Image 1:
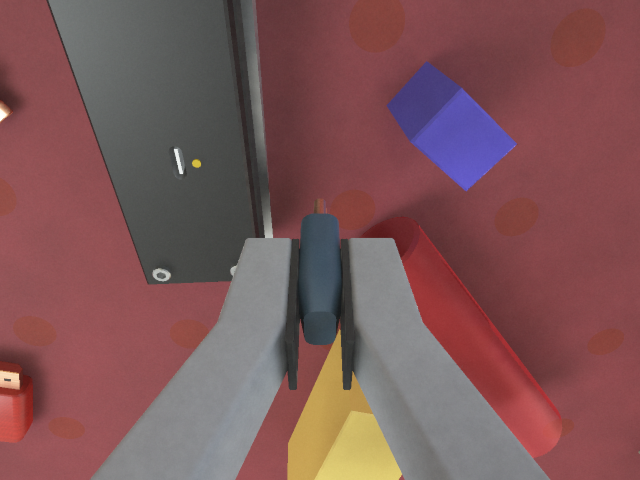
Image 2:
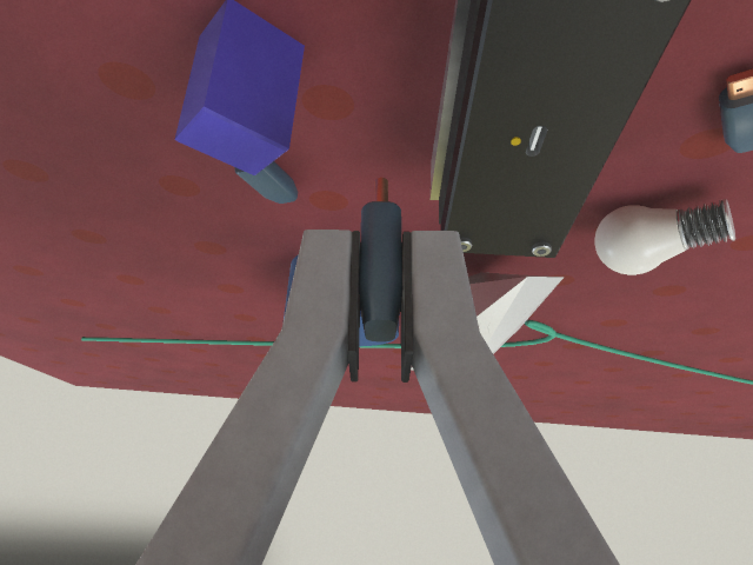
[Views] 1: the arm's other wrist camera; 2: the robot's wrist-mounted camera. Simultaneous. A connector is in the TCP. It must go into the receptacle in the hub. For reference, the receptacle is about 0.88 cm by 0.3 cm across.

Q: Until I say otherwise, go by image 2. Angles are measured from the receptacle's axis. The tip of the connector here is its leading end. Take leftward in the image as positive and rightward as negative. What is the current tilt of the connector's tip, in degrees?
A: 3°

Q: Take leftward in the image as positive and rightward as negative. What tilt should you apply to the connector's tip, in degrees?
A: -3°

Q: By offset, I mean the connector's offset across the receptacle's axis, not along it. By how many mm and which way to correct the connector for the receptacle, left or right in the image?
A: 31.0 mm right

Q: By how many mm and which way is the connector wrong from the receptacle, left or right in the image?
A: 31.0 mm left

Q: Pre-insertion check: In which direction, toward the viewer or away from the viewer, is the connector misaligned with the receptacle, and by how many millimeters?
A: Toward the viewer, 7.2 mm

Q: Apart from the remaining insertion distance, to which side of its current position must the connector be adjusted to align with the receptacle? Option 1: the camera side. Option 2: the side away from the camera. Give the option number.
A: 2

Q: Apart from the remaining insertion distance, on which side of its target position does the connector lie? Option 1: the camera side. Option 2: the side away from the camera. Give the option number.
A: 1
